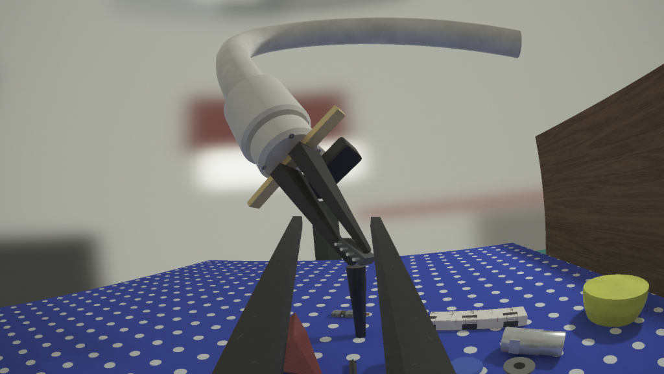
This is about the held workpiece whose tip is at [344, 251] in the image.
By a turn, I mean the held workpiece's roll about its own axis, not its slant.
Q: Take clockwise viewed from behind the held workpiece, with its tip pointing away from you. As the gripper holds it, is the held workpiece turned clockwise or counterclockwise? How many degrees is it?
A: 15° clockwise
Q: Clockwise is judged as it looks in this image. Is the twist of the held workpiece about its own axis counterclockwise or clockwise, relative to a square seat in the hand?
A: Counterclockwise
